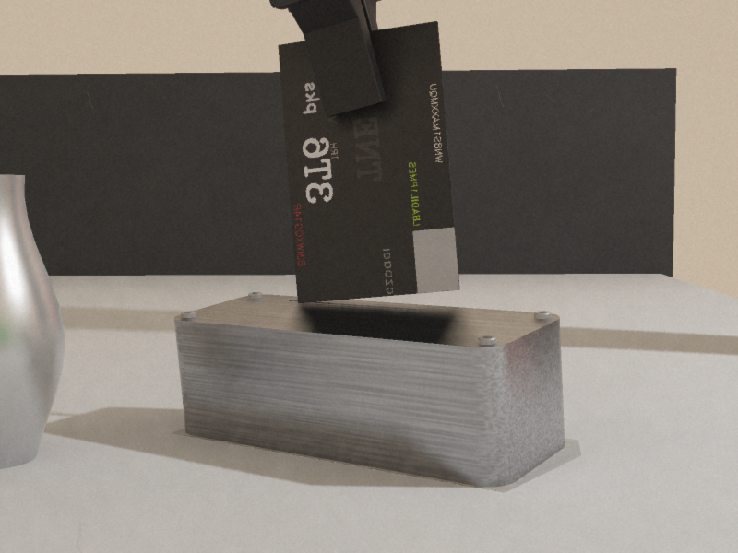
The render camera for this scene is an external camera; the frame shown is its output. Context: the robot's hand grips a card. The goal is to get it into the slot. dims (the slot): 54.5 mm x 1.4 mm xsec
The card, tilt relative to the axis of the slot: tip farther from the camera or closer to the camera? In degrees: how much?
closer, 12°
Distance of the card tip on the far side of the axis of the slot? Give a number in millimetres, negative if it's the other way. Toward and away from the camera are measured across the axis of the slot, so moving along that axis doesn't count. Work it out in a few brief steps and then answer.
Tip at [377, 296], slot at [354, 305]
Gap along the axis ≈ 1.8 mm
Pushed straight in, it lands at [377, 302]
Its miss has a component of 1.1 px farther from the camera
Scale that way ≈ 0.6 px/mm
Offset = 1.1 / 0.6 = 1.8 mm
Answer: 1.8
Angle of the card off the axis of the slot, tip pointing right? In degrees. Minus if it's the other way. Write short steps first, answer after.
Tip at [377, 296]
50 mm back along its center line: [365, 143]
If it were straight, that would be at [366, 141]
The difference has a component of 1.1 px left
At about 3.13 px/mm, that's 1.1 / 3.13 = 0.4 mm
Its rear end leans asin(0.4 / 50) = 0° that way
Answer: 0
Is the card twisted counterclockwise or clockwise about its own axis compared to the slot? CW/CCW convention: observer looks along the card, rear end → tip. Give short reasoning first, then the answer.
Across its tip, its midline runs from [302, 303] to [455, 290]
Matched to the slot, that would run from [315, 302] to [444, 290]
So it's rolled about 21° counterclockwise
Answer: counterclockwise
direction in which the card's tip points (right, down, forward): [0.08, 1.00, -0.03]
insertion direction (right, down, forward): [0.07, 0.98, 0.17]
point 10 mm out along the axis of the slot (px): [352, 274]
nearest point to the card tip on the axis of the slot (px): [354, 299]
